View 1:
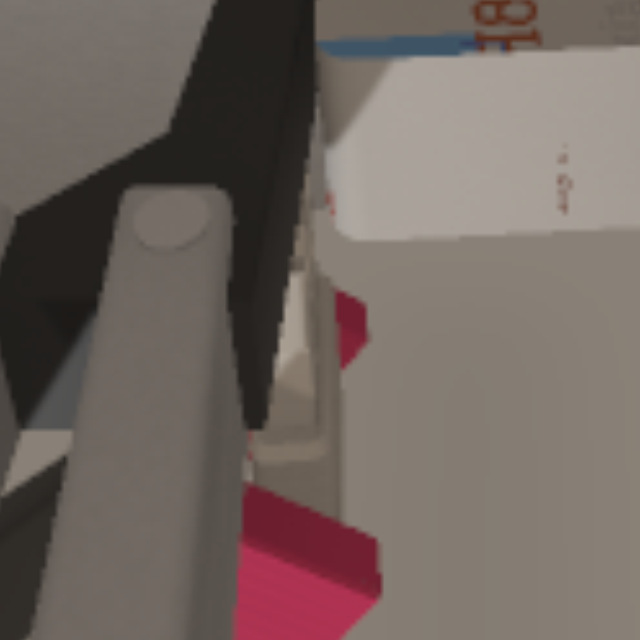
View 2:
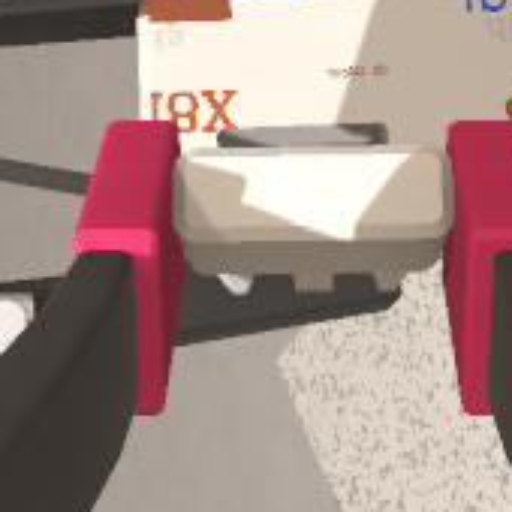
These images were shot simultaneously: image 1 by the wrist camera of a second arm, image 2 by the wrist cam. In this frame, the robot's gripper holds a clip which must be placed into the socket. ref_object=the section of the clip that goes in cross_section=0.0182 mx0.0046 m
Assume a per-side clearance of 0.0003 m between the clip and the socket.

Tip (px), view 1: (279, 207)
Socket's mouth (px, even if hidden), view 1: (444, 92)
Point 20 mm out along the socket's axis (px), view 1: (450, 256)
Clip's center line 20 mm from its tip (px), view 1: (295, 372)
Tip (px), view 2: (313, 268)
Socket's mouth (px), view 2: (303, 148)
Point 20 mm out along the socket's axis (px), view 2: (318, 95)
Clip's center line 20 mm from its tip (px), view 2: (313, 227)
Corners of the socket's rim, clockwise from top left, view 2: (216, 128), (387, 122), (390, 167), (218, 174)
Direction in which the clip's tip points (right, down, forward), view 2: [0.00, 0.29, 0.96]
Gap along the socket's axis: 11.9 mm
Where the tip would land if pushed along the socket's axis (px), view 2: (304, 288)
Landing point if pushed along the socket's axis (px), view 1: (269, 107)
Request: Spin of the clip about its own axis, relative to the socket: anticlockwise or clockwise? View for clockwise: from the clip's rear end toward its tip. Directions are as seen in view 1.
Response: Clockwise
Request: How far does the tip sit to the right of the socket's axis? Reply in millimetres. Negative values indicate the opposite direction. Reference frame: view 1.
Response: -15.5
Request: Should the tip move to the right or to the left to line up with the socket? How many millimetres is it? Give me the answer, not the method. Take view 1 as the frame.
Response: 15.5 mm right
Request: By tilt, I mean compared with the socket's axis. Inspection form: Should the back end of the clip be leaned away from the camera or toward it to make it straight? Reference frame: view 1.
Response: The back end should be leaned 4° away from the camera.
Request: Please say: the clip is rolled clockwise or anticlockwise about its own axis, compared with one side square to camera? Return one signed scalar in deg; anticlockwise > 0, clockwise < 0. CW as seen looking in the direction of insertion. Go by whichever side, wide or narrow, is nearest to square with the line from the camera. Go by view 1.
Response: 6
